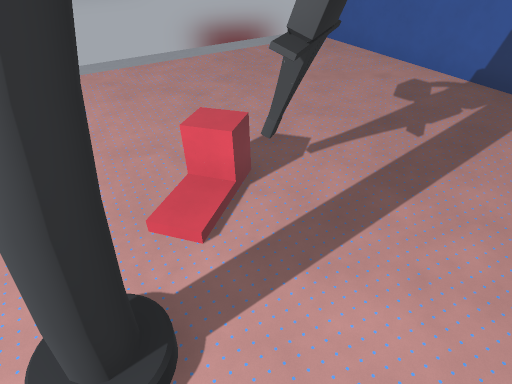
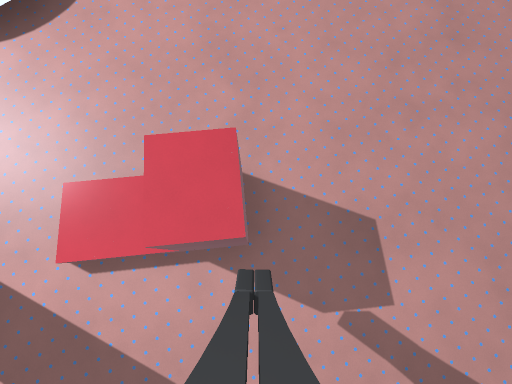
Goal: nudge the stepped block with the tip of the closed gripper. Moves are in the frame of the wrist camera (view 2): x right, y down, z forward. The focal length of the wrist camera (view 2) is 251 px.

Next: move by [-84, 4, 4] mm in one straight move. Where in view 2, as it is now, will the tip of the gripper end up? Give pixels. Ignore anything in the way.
[104, 284]

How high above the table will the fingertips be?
45 mm

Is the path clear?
Yes.
